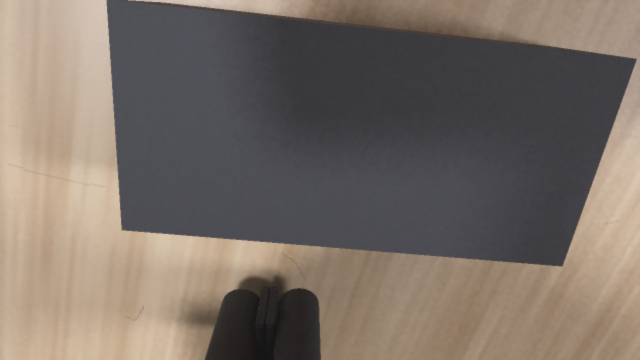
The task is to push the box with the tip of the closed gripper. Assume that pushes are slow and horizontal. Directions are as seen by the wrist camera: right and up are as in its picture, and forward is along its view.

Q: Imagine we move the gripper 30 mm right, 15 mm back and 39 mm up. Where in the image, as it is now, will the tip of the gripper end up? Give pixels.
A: (404, 155)

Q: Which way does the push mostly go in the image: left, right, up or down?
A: up

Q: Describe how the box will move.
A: It slides, and turns counterclockwise by about 15° (seen from above).
